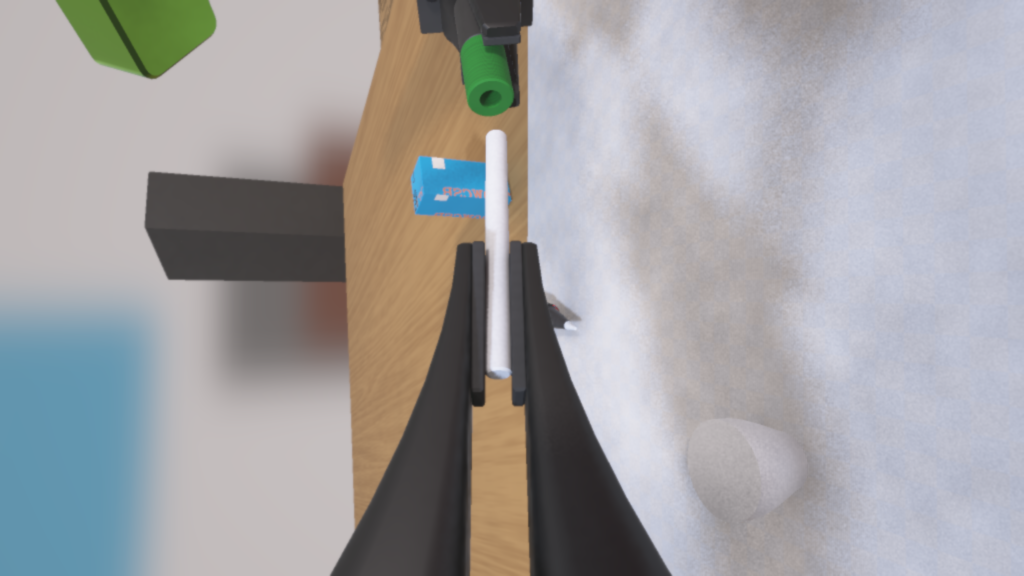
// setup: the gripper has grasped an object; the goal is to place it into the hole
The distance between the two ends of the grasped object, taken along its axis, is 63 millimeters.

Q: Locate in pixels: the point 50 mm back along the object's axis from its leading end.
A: [497, 312]

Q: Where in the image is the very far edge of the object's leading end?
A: [497, 143]

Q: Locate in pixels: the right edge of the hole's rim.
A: [501, 97]

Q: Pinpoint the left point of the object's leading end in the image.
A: [487, 137]

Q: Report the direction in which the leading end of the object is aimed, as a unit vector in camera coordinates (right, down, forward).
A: [-0.02, -0.84, 0.55]

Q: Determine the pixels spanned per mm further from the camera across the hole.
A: 3.1

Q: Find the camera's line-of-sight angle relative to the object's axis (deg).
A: 42°

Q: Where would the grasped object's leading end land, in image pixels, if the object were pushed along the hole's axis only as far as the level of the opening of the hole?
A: [490, 103]

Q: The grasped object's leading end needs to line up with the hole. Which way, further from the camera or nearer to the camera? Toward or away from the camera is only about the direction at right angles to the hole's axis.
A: nearer

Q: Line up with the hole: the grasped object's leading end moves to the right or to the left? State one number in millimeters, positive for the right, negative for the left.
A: 0.2

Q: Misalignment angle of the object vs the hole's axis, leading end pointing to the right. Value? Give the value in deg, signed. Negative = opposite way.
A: 7

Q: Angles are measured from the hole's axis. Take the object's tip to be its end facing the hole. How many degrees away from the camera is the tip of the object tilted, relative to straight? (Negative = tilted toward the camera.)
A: 3°

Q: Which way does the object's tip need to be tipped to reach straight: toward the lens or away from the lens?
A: Toward the lens, by 3°.
